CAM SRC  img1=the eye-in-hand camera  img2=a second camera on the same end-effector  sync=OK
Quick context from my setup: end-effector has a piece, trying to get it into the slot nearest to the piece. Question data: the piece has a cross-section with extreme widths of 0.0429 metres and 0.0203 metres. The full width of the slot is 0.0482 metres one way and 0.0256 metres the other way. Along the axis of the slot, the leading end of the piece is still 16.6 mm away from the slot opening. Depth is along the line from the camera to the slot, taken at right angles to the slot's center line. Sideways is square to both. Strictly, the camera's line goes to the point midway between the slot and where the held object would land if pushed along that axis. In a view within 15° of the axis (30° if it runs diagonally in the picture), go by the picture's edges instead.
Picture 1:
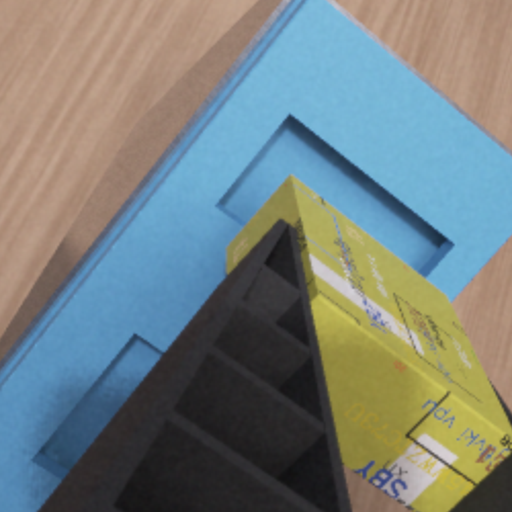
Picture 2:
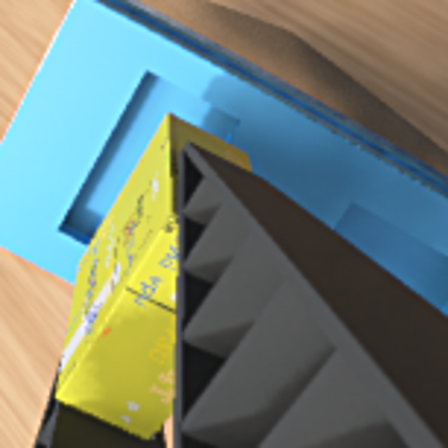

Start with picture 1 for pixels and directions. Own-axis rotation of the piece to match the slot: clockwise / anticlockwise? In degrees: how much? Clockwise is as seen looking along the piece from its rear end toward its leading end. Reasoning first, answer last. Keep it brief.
Across its leading end, its midline runs from x=307, y=304 to x=369, y=237
Matched to the slot, that would run from x=307, y=304 to x=369, y=236
So it's rolled about 1° clockwise
Answer: anticlockwise, 1°

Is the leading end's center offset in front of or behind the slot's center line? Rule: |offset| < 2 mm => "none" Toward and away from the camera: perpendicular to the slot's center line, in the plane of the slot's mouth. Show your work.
Picture 1: leading end at x=337, y=271, slot at x=337, y=225
Picture 2: leading end at x=160, y=209, slot at x=146, y=177
Let g be the gap along the axis, d the offset away from picture 1's camera, and s the offset to the right in picture 1
s ≈ -4.1 mm
In picture 1 it looks 8.4 mm out along the axis: 0.34 g + 0.94 d + 0.02 s = 8.4
In picture 2 it looks 6.2 mm out along the axis: 0.36 g - 0.71 d - 0.61 s = 6.2
Solving: g = 16.4 mm, d = 3.1 mm
Answer: behind

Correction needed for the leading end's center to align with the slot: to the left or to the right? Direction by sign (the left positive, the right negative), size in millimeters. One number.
-4.1

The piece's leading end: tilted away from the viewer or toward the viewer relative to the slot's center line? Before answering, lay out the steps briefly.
Leading end at x=337, y=271
50 mm back along its center line: x=373, y=398
If it were straight, that would be at x=386, y=378
The difference has a component of 13.4 px away from the viewer
At about 5.51 px/mm, that's 13.4 / 5.51 = 2.4 mm
Its rear end leans asin(2.4 / 50) = 3° that way, so its leading end points toward the viewer
Answer: toward

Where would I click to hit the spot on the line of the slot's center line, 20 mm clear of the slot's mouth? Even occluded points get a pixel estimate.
x=352, y=255

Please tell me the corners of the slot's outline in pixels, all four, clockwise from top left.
x=289, y=113, x=455, y=244, x=380, y=329, x=214, y=206

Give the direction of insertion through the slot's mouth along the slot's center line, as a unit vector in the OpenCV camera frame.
[-0.09, -0.34, 0.94]

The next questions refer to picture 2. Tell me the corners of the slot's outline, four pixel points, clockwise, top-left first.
x=146, y=69, x=241, y=121, x=145, y=276, x=56, y=230

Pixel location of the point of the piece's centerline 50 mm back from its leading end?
x=161, y=319

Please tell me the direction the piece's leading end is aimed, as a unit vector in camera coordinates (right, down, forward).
[0.07, -0.39, 0.92]

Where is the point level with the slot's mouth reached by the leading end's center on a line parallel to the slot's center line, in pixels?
x=165, y=183

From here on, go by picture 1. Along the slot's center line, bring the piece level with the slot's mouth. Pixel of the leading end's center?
x=326, y=245
